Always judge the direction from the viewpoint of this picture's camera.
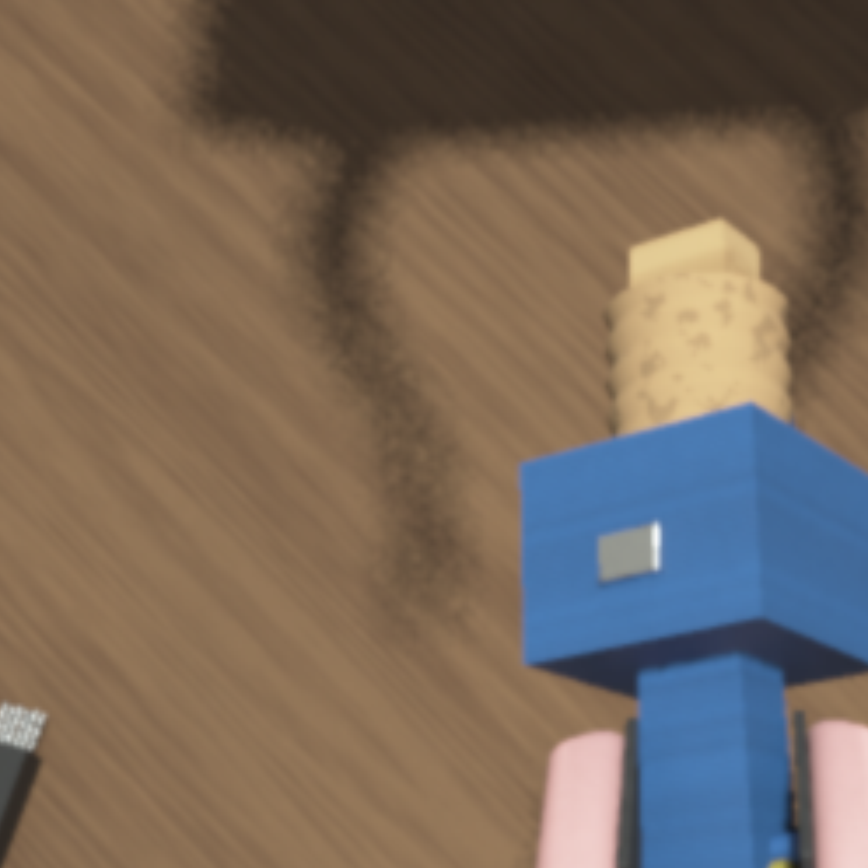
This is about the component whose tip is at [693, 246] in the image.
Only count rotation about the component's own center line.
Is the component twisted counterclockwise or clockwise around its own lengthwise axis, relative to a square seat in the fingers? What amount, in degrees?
Counterclockwise, 29.3°
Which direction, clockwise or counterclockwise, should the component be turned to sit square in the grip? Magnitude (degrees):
Clockwise, 29.3°
